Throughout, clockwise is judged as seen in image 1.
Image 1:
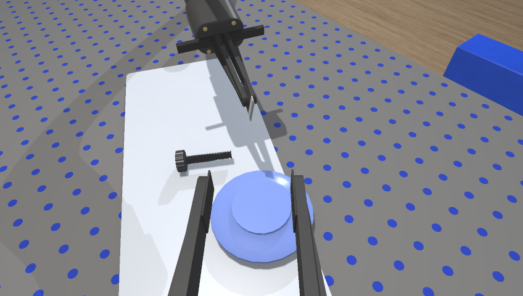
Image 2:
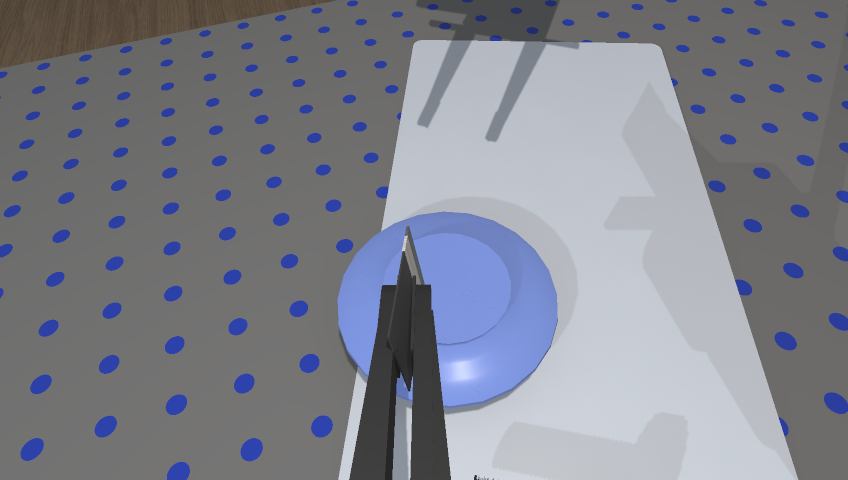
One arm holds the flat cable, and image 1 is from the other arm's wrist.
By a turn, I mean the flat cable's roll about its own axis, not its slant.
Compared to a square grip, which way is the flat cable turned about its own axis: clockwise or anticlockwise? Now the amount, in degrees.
clockwise, 8.6°
